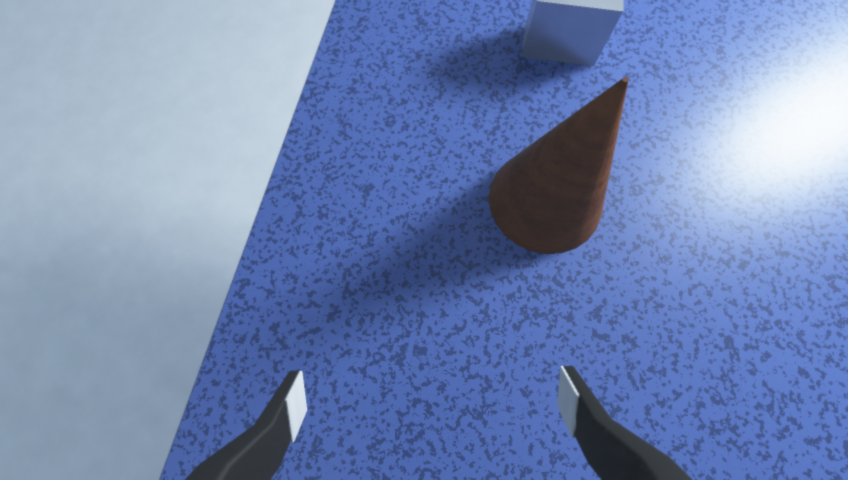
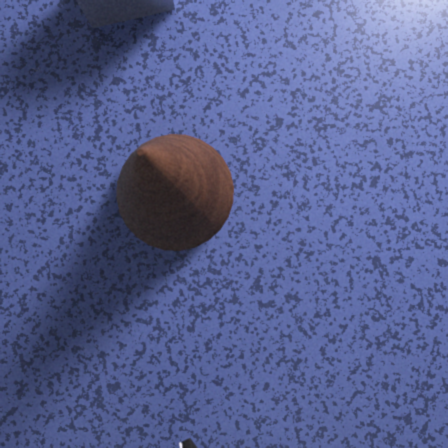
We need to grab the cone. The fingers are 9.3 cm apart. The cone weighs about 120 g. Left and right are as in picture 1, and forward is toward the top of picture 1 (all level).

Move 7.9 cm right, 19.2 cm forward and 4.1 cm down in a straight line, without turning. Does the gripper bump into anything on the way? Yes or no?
Yes
